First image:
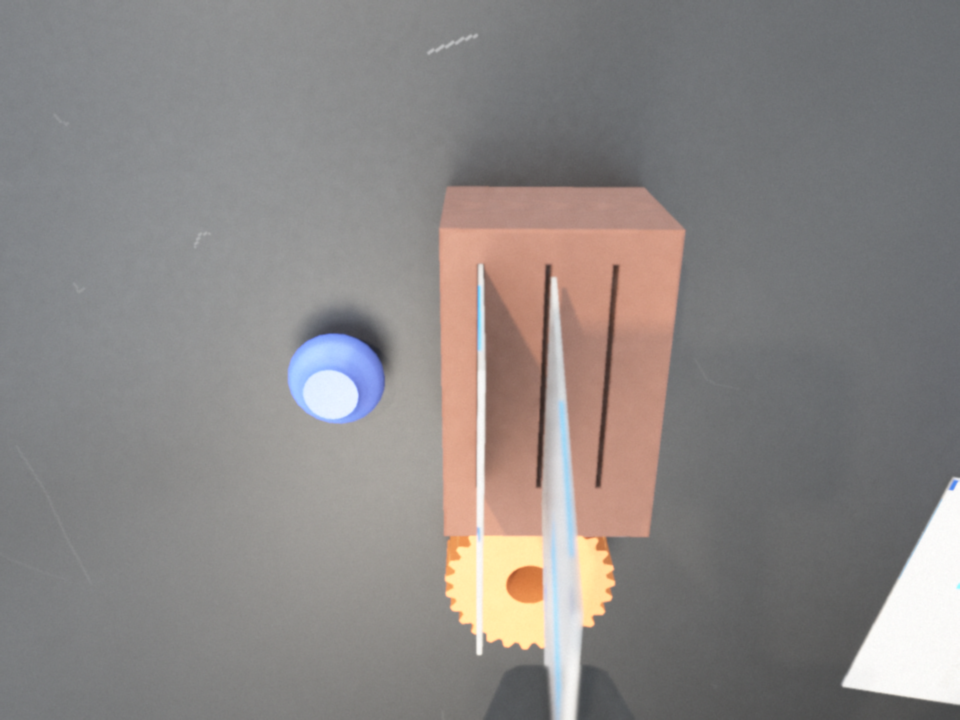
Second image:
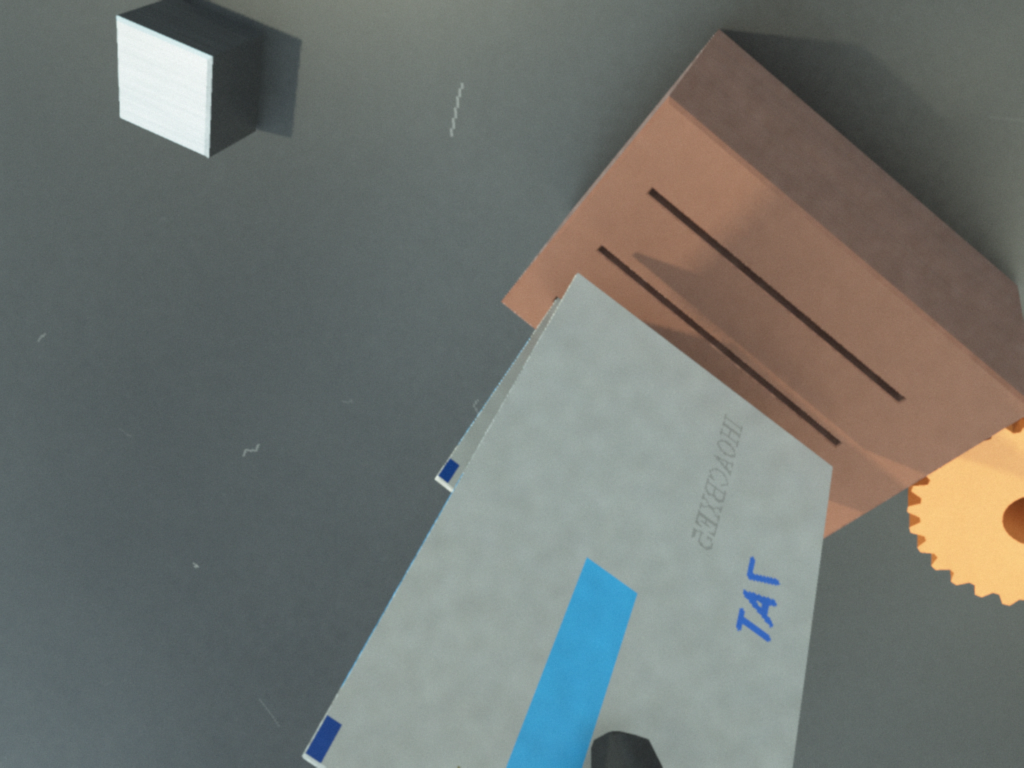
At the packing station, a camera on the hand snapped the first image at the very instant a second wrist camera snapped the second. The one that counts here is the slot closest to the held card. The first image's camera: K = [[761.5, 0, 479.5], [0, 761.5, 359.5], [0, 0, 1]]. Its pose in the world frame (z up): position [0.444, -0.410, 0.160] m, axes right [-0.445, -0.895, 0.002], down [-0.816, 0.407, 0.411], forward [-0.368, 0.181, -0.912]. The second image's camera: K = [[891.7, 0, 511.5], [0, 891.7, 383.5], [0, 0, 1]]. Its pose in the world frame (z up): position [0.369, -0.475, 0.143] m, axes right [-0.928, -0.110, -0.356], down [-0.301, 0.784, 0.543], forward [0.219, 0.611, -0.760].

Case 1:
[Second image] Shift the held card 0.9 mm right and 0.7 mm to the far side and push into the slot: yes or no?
No. Tilt the held card's back end 4.4 degrees to the near side, pivoting on its leading end. Then make that move, and push it straight in.
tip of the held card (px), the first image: (548, 399)
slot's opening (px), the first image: (543, 383)
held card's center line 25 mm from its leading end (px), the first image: (551, 469)
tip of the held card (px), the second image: (706, 372)
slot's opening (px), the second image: (720, 348)
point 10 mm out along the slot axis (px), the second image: (709, 379)
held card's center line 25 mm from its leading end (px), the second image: (673, 475)
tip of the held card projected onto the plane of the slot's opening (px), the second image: (716, 343)
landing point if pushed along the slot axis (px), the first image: (544, 379)
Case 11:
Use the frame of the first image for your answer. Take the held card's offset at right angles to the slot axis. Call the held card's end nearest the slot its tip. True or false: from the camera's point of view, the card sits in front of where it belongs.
True
